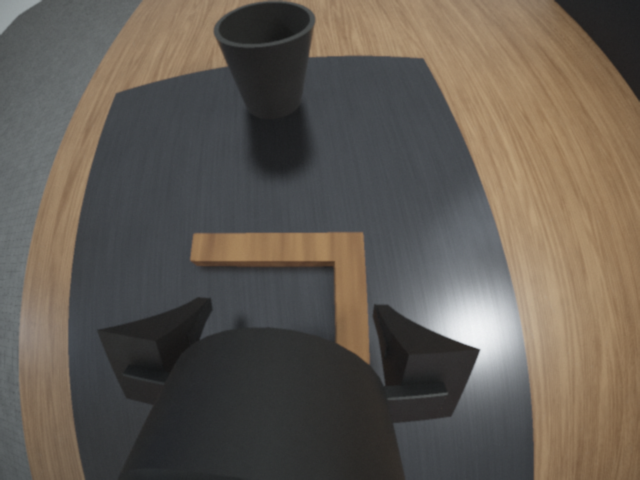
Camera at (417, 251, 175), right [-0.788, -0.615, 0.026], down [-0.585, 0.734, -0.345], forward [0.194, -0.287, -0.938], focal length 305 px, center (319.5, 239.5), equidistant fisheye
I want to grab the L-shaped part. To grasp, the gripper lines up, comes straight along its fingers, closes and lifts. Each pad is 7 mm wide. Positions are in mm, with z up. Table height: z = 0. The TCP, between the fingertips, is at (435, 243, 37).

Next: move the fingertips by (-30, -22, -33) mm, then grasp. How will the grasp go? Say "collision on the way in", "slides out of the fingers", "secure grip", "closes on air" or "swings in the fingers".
secure grip

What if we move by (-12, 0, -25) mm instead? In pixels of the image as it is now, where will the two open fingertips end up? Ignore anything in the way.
(241, 324) and (381, 328)

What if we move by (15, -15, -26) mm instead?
(224, 273) and (357, 278)

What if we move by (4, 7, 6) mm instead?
(192, 308) and (359, 316)
